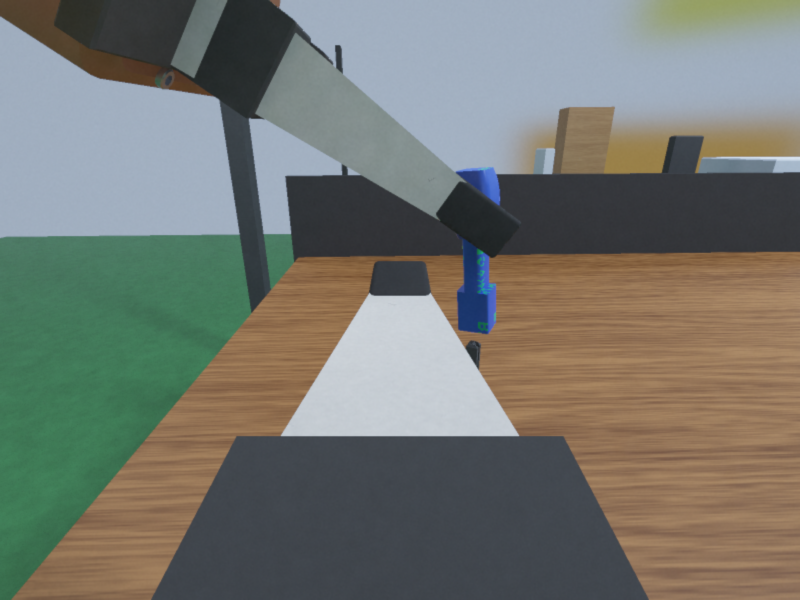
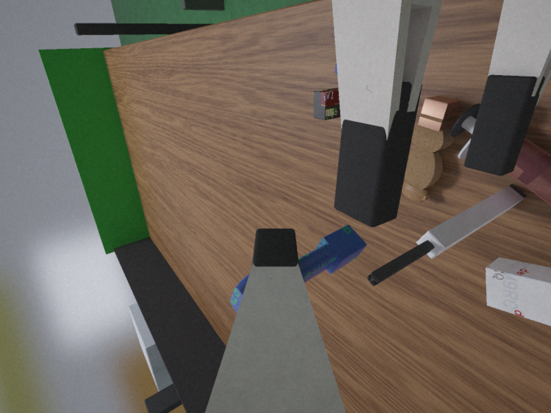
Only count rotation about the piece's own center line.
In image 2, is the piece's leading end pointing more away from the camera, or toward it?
away

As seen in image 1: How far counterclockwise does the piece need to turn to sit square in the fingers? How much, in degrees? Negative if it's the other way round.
28
